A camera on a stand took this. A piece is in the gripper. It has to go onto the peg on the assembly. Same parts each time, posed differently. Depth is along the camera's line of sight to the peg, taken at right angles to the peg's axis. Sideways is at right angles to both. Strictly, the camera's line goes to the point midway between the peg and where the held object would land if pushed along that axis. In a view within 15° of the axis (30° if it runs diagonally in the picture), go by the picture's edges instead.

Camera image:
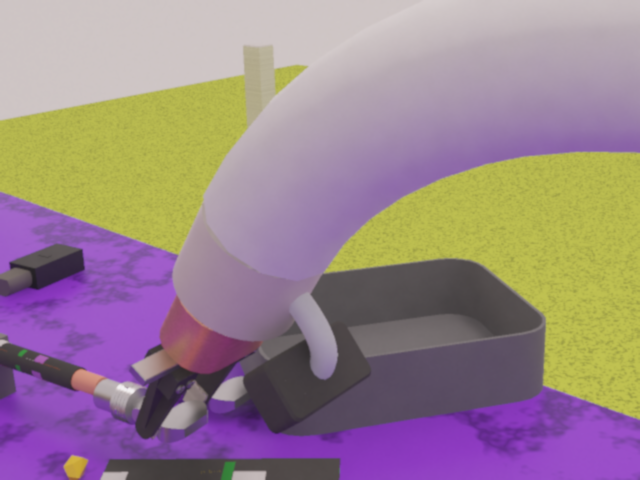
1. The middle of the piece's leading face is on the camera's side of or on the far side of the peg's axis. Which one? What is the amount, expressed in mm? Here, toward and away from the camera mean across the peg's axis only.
Camera's side, 4 mm
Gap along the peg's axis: 7 mm

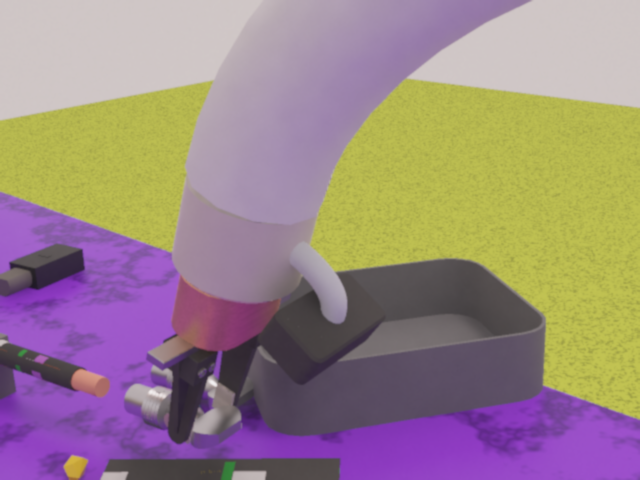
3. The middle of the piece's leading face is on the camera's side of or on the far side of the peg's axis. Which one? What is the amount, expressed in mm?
0 mm
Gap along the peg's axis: 30 mm

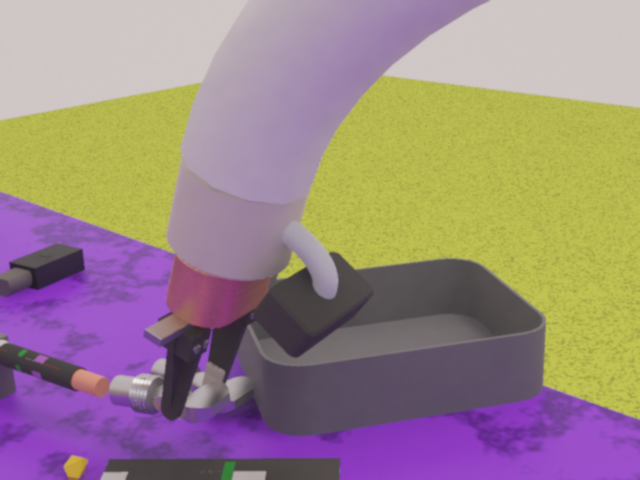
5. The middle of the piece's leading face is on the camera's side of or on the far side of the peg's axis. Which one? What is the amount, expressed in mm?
Far side, 1 mm
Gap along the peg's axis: 12 mm

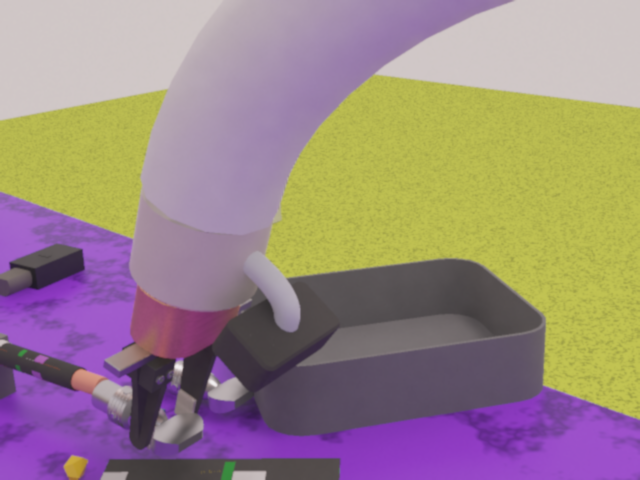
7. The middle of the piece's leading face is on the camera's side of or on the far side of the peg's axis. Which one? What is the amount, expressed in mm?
Camera's side, 4 mm
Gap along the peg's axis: 6 mm

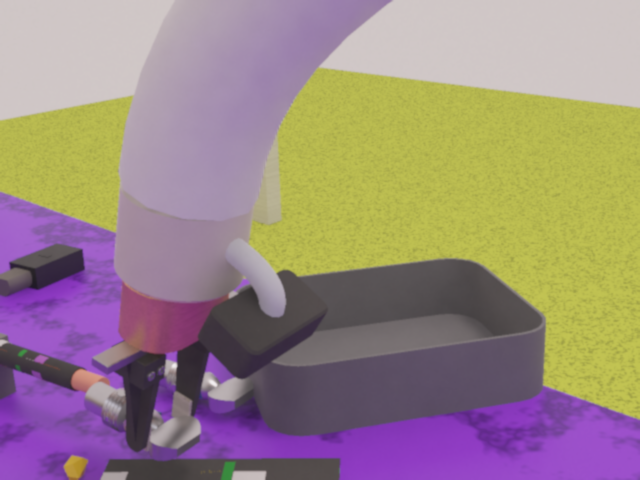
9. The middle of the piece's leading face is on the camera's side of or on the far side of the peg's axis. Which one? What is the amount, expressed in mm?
Camera's side, 13 mm
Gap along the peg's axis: 9 mm

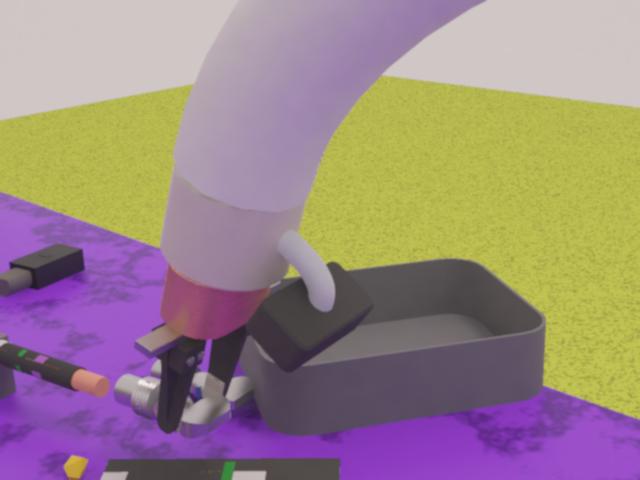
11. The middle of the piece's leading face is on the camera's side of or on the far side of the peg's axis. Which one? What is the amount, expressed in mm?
Camera's side, 5 mm
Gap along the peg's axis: 23 mm

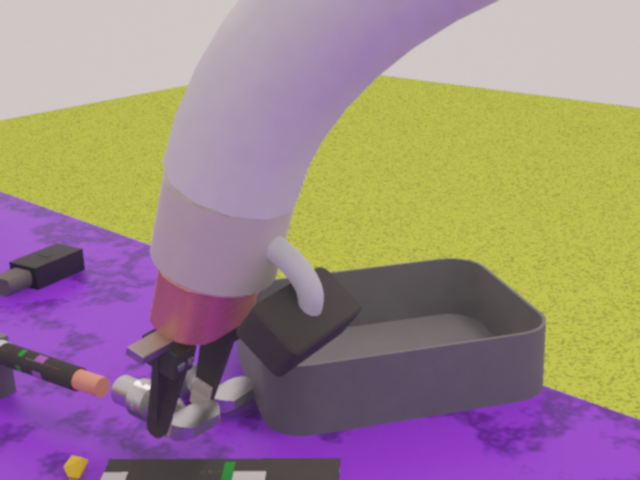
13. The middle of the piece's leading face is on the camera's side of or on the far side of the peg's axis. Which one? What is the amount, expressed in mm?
Far side, 4 mm
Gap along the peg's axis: 13 mm

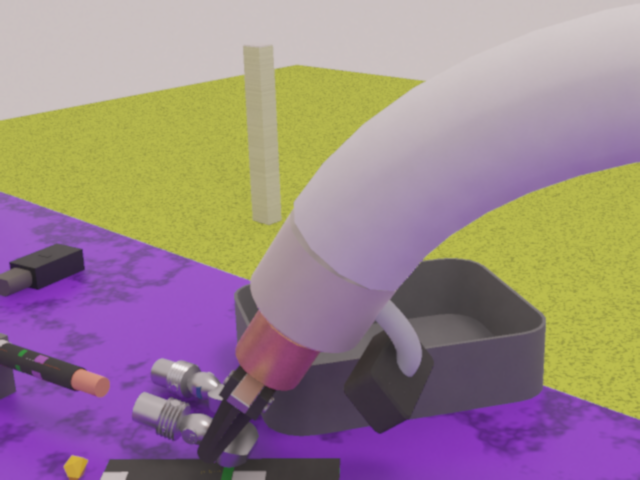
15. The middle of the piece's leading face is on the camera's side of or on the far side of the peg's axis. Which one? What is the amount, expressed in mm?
Far side, 3 mm
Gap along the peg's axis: 33 mm
